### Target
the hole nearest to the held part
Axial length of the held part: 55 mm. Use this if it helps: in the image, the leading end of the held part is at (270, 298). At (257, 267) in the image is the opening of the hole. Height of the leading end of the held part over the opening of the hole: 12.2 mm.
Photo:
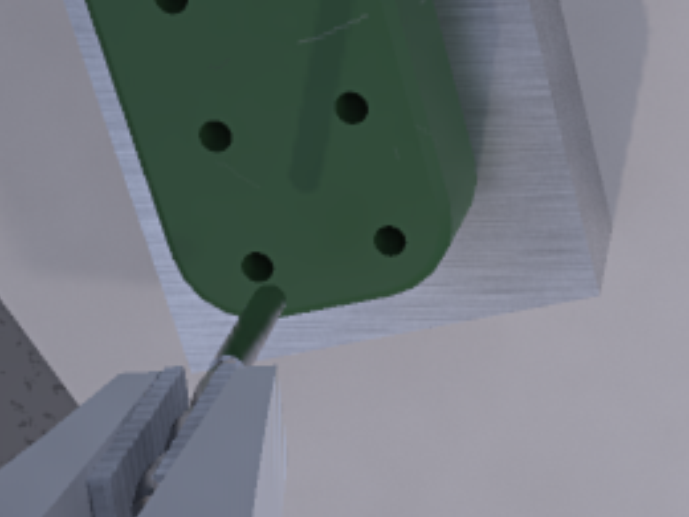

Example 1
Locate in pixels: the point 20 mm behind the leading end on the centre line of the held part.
(235, 357)

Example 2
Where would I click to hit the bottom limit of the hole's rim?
(259, 282)

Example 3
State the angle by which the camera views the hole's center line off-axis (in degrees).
27°

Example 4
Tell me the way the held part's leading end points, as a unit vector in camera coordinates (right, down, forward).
[-0.07, -0.29, 0.96]

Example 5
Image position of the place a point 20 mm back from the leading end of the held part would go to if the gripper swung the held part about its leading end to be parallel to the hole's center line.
(219, 359)

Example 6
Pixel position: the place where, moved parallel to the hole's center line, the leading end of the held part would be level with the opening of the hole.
(296, 267)

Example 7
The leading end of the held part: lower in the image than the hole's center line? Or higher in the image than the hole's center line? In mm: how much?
Higher, 0.1 mm

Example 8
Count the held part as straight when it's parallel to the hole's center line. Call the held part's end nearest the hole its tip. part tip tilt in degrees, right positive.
-6

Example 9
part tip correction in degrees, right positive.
6
